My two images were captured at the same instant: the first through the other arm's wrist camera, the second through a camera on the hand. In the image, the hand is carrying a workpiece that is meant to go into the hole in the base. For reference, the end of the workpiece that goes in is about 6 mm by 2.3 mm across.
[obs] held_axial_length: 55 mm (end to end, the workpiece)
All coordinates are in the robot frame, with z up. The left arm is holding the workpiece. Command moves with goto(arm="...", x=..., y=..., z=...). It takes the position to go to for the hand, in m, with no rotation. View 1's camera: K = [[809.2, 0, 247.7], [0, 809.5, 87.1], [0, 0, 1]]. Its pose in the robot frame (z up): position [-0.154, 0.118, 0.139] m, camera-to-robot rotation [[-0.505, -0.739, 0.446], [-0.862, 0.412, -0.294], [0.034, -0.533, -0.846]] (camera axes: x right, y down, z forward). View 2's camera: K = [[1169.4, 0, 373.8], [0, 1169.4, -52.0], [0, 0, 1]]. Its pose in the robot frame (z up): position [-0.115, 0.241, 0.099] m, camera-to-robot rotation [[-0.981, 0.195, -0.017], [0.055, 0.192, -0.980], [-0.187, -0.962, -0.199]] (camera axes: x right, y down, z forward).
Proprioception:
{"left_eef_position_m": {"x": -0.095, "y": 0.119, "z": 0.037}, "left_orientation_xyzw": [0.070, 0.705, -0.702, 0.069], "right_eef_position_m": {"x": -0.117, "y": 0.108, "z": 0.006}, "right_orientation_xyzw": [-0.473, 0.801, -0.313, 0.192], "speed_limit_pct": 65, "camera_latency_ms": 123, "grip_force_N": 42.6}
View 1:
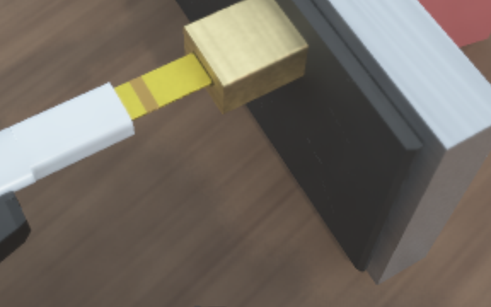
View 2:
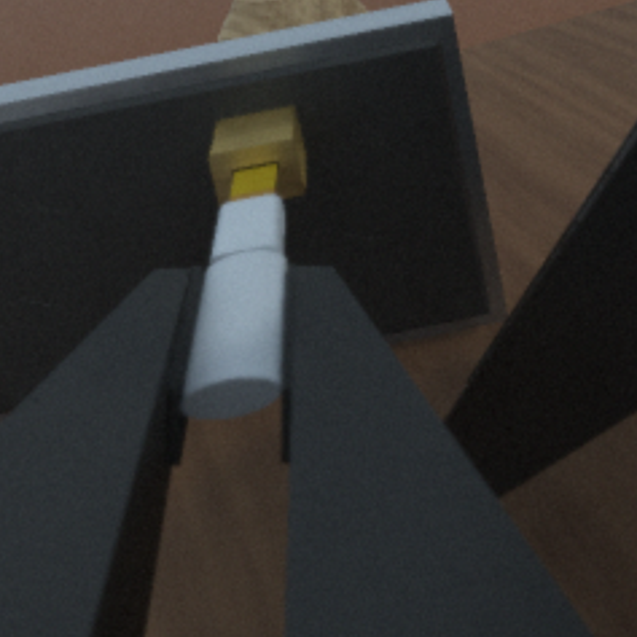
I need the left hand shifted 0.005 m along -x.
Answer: goto(arm="left", x=-0.100, y=0.119, z=0.037)

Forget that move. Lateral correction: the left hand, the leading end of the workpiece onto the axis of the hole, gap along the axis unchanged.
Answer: goto(arm="left", x=-0.095, y=0.119, z=0.037)
